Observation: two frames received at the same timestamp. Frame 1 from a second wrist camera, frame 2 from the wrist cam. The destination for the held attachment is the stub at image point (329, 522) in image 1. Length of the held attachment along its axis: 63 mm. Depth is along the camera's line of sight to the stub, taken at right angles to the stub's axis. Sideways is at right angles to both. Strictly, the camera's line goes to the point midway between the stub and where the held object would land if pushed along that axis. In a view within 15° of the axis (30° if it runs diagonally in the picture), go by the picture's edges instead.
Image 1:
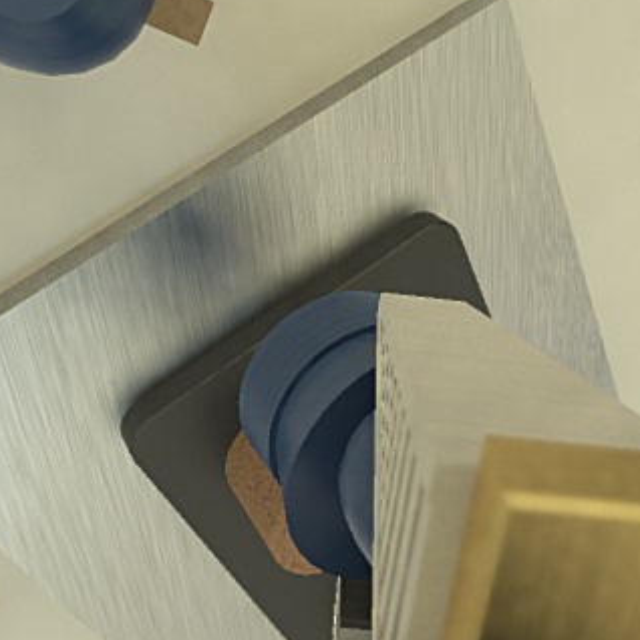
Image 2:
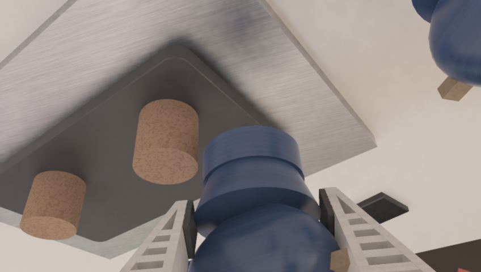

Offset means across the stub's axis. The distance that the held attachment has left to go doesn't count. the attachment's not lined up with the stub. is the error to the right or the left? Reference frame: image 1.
to the right
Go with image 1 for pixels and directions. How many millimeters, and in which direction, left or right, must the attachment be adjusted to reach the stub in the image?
17.4 mm, left
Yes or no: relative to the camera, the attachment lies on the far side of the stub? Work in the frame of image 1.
No
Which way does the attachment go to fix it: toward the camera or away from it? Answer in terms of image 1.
Away from the camera, 29.9 mm.
